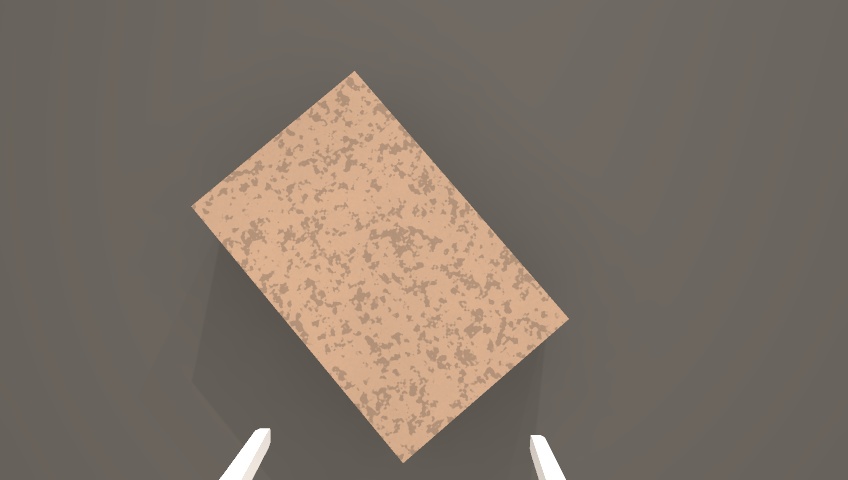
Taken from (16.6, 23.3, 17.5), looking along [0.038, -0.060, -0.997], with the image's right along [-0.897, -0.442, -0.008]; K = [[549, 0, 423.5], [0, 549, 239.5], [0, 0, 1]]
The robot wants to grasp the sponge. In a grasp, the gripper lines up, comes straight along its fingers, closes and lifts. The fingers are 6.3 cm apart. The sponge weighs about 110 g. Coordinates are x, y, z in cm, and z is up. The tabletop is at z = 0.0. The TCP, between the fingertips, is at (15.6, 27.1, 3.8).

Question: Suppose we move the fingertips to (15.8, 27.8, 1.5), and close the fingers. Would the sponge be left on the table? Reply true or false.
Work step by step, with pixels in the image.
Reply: Open fingertips: (274, 430) and (495, 435)
Their height above the table: 1.5 cm
Way in: clear.
The fingers overlap it by 1.1 cm from their tips.
They meet a corner or a slope.
That's too steep for friction to hold.
Answer: true

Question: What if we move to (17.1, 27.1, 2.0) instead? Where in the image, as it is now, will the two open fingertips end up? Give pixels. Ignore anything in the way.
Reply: (238, 390) and (465, 396)

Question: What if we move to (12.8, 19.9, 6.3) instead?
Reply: (517, 206) and (829, 212)
